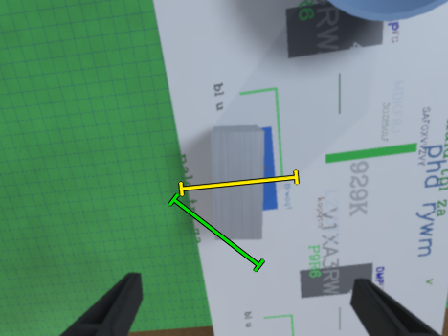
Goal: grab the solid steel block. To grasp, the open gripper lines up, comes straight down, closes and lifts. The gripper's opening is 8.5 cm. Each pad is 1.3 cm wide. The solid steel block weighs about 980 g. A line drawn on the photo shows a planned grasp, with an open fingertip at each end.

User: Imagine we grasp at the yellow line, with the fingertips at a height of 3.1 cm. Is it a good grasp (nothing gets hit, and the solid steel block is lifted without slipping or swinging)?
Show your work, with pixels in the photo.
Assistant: Open fingertips: [181, 188] and [296, 177]
Way in: clear.
The fingers overlap it by 1.7 cm from their tips.
Width at the pads: 3.5 cm
Once gripped, the pads press on it about 5° from head-on.
Weight: about 980 g
Center of mass: [236, 179], 0.1 cm horizontally from the middle of where it's gripped
The pads can hold that.
Answer: Yes.
